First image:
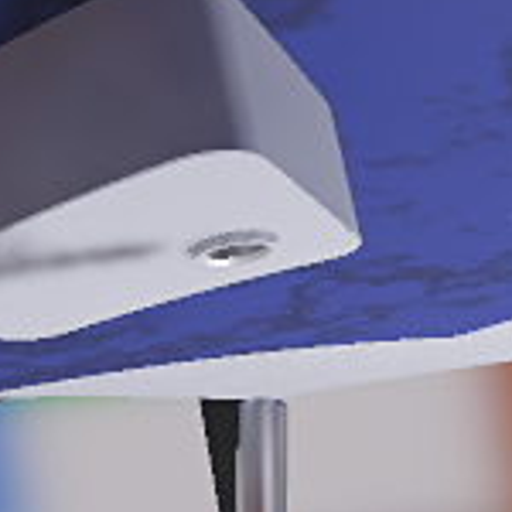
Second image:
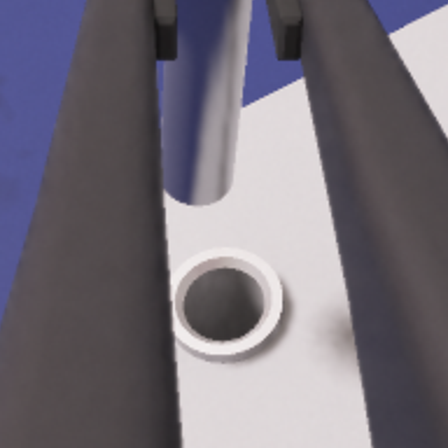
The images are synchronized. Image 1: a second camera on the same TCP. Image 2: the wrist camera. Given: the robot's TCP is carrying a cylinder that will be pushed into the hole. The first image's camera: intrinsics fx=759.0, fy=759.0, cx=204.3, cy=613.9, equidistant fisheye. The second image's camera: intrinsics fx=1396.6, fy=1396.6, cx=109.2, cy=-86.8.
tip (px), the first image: (262, 400)
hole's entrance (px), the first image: (235, 255)
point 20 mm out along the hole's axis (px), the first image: (257, 371)
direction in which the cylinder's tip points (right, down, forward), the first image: [0.00, -0.98, -0.18]
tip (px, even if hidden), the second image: (195, 180)
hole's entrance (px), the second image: (222, 299)
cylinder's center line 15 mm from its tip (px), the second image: (202, 94)
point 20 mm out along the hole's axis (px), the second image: (201, 205)
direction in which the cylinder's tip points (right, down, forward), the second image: [0.00, 0.71, 0.70]
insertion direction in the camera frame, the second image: [0.17, 0.71, 0.68]
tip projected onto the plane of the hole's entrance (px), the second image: (222, 299)
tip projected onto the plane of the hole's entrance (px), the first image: (235, 255)

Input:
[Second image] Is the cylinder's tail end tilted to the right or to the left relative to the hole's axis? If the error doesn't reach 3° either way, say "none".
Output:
right

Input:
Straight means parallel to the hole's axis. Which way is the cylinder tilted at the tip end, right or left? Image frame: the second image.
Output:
Left

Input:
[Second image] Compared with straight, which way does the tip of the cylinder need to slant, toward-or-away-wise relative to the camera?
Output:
Toward the camera
